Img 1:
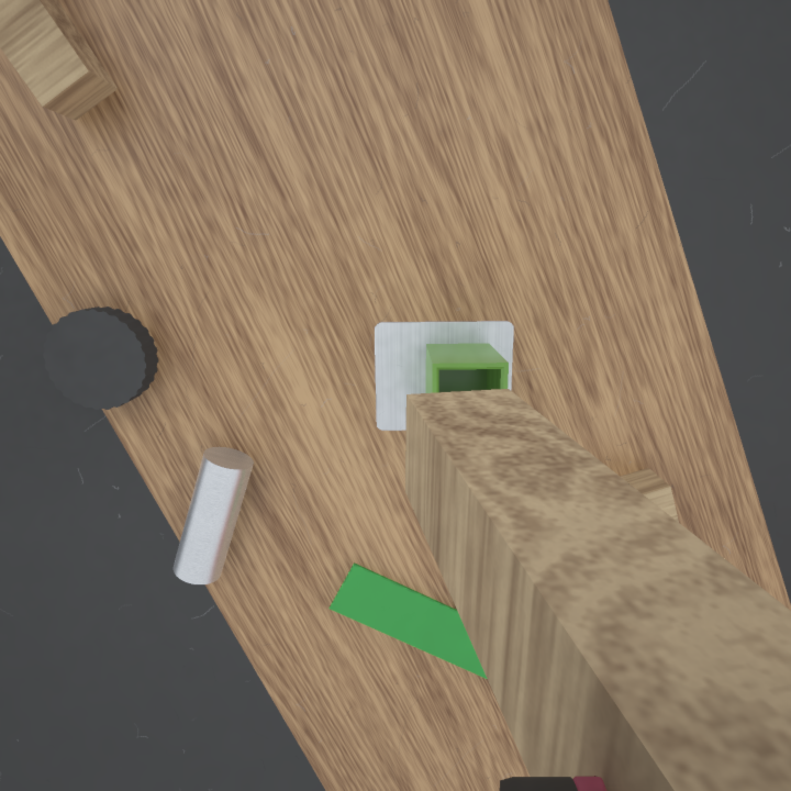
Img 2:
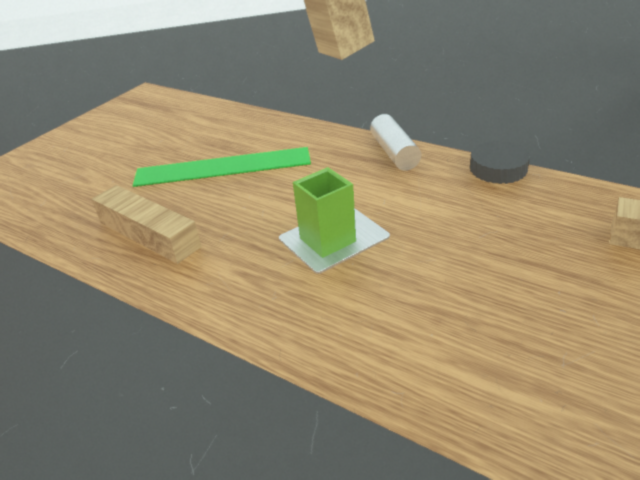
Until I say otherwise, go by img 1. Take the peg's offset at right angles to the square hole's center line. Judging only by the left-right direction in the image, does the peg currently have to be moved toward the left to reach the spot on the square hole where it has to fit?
No
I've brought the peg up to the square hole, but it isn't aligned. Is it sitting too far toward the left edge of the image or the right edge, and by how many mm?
The left edge, 14 mm
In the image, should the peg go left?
No
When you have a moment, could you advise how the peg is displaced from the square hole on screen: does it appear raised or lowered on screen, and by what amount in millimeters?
Raised, 14 mm
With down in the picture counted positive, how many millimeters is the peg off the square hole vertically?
-14 mm
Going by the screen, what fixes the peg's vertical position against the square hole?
Bring it lower
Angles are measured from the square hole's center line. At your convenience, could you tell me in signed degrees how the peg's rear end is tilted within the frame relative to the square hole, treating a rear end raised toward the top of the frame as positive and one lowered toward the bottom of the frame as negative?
-4°
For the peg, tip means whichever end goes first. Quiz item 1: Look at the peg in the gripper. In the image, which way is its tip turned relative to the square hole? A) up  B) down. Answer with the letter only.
A
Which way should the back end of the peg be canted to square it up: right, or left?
It should be canted left.
